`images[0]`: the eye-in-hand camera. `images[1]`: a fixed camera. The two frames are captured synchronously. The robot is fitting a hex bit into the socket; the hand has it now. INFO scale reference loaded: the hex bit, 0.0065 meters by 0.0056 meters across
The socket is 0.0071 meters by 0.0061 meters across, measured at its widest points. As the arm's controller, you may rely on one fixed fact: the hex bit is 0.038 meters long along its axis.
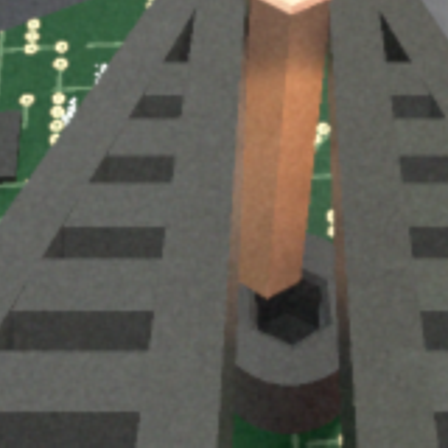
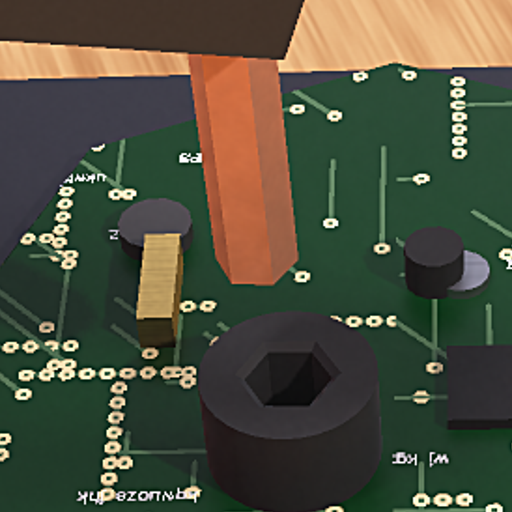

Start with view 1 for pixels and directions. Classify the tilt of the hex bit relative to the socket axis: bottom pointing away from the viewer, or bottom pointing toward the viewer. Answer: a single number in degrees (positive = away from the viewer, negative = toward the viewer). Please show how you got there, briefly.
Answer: If it were straight, the hex bit would be seen about 30° from end-on
It's seen about 30° from end-on
Its tail end leans 30 - 30 = 0°
So: 0
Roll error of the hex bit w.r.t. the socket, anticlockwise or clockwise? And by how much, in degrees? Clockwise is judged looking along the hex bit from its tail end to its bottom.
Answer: 5° clockwise
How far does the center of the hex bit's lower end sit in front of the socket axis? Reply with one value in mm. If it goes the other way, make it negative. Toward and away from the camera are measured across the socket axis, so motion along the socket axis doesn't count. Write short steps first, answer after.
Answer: View 1: bottom at [267, 263], socket at [289, 304]
View 2: bottom at [257, 262], socket at [287, 373]
Let g be the gap along the axis, d the offset away from view 1's camera, and s the offset to the right in view 1
s ≈ -2.1 mm
In view 1 it looks 3.1 mm out along the axis: 0.49 g + 0.87 d + 0.01 s = 3.1
In view 2 it looks 8.9 mm out along the axis: 0.71 g - 0.14 d - 0.69 s = 8.9
Solving: g = 10.1 mm, d = -2.1 mm
So: 2.1
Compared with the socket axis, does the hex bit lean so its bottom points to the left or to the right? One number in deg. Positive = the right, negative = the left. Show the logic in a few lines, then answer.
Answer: Bottom at [267, 263]
30 mm back along its center line: [285, 42]
If it were straight, that would be at [270, 38]
The difference has a component of 15.3 px to the right
At about 13.54 px/mm, that's 15.3 / 13.54 = 1.1 mm
Its tail end leans asin(1.1 / 30) = 2° that way, so its bottom points to the left
So: -2
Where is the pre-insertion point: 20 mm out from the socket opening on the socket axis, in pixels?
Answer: [293, 174]
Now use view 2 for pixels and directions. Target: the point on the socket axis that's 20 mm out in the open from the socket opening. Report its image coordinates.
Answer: [271, 184]
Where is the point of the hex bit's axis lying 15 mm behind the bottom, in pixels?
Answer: [239, 117]
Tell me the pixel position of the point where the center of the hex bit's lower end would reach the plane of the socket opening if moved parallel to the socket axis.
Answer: [266, 354]
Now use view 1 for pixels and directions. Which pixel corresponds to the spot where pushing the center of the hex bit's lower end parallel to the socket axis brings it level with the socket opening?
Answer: [266, 325]
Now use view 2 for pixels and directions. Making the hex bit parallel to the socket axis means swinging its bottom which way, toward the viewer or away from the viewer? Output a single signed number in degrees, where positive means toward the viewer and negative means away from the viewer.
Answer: 2
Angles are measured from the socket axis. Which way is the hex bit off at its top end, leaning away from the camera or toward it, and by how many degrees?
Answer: Toward the camera, 2°
